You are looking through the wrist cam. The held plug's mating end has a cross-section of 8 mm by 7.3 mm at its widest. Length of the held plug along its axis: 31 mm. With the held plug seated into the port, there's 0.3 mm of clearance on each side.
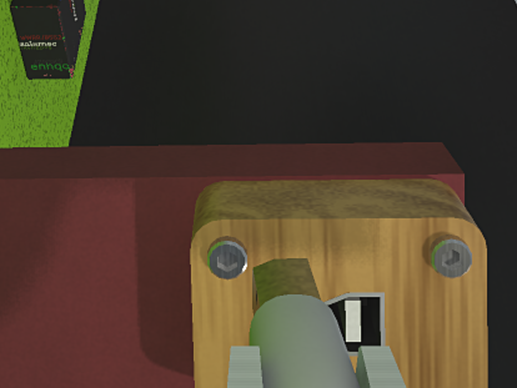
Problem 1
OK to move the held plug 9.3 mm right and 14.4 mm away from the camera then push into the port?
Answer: Not yet. Tilt the held plug's rear end 4° left, pivoting on its tip. Then make that move, and push it straight in.
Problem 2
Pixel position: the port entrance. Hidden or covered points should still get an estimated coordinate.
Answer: (353, 324)
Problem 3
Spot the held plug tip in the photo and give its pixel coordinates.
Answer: (279, 286)
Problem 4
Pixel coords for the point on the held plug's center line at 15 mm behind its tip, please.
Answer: (296, 357)
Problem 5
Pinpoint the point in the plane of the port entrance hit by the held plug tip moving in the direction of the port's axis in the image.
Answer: (274, 242)
